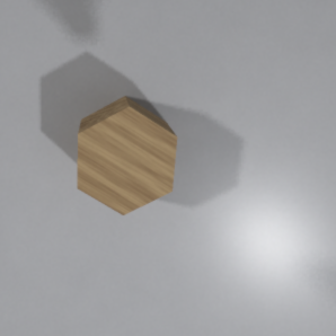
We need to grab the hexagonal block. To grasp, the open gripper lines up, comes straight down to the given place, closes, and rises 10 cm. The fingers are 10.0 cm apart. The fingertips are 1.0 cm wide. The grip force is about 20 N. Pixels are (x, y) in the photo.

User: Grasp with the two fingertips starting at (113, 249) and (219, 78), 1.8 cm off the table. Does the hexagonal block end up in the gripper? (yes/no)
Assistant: no
